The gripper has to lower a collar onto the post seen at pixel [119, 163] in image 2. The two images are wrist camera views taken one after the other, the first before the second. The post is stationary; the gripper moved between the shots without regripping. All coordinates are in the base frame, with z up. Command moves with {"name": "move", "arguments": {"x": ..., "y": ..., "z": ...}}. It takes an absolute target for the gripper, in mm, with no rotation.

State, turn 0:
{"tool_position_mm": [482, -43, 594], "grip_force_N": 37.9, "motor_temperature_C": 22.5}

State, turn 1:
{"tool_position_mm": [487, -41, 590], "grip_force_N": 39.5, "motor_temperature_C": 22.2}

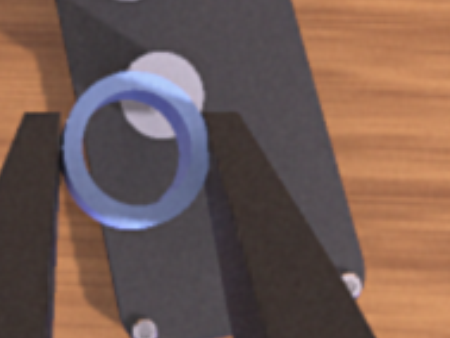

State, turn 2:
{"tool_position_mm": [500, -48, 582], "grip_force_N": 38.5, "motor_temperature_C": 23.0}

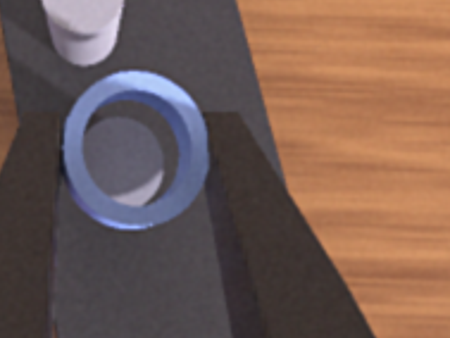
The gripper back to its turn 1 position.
{"name": "move", "arguments": {"x": 487, "y": -41, "z": 590}}
